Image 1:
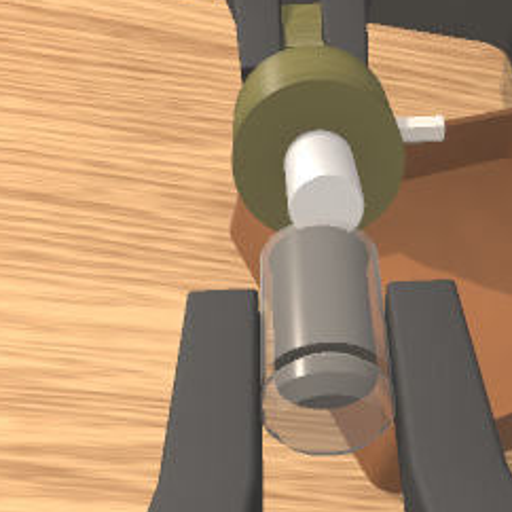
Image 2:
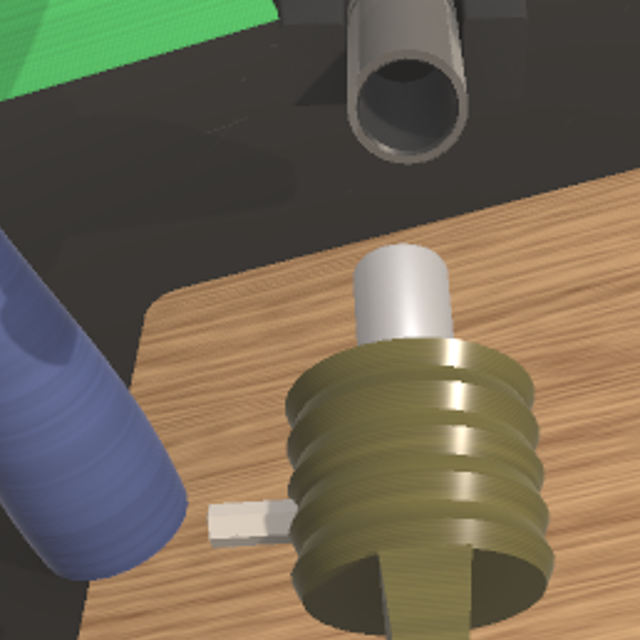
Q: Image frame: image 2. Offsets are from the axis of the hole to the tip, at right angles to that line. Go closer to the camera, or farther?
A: Closer.
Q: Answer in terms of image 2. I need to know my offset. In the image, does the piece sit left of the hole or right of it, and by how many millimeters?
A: Left of it, 2.4 mm
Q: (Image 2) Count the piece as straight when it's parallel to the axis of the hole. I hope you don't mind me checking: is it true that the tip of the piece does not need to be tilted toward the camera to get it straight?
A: Yes
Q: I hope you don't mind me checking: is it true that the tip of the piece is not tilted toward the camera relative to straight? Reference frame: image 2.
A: No
